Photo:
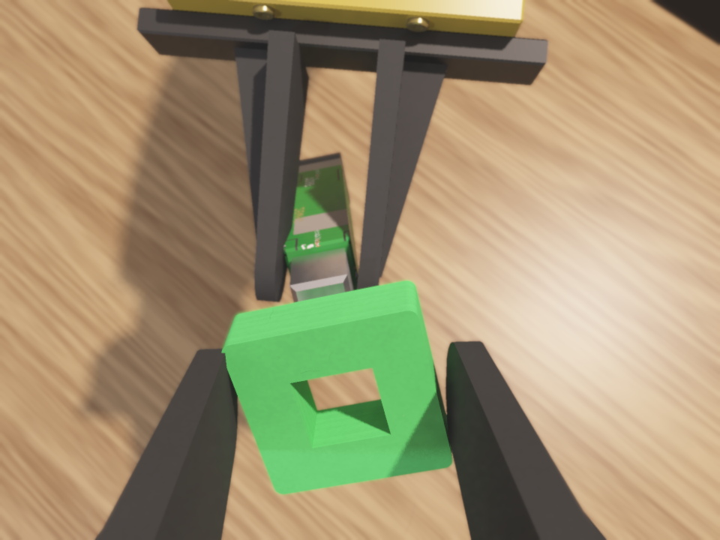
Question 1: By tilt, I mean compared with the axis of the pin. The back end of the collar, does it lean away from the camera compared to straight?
Yes

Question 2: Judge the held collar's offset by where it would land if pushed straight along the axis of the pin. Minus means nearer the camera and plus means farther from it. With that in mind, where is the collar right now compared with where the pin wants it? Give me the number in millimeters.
-2 mm

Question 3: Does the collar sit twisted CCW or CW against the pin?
It sits twisted 3° CCW.

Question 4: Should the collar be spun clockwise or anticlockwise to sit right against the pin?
clockwise

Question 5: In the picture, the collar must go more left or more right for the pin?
More left

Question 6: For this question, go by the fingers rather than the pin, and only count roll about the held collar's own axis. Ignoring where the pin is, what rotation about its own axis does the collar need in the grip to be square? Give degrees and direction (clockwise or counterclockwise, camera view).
13° clockwise

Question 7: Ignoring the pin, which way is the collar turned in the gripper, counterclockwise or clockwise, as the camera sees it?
It's turned counterclockwise in the gripper.

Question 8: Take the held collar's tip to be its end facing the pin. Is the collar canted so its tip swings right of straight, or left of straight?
Right

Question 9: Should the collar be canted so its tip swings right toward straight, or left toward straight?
Left
